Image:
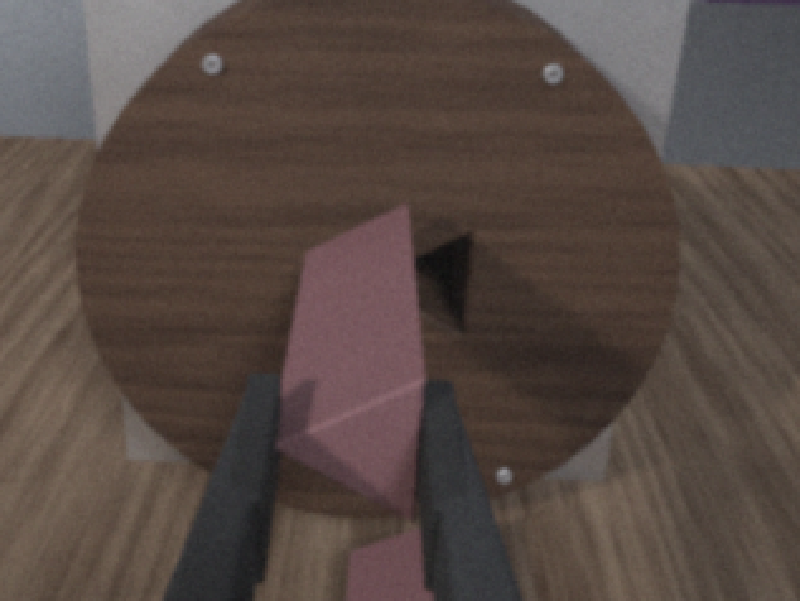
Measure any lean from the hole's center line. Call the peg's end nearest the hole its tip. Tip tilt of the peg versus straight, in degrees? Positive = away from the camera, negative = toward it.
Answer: +3°

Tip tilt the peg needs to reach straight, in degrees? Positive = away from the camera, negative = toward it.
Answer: -3°

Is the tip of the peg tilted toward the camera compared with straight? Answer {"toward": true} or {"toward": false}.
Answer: {"toward": false}

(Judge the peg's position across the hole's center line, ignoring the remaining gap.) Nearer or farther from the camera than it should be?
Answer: nearer

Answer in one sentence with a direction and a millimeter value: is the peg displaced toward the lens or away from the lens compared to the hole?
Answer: It is displaced 17.2 mm toward the lens.

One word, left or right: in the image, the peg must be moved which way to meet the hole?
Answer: right

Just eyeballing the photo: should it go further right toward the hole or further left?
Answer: It should go further right.

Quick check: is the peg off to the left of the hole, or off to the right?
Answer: It's off to the left.
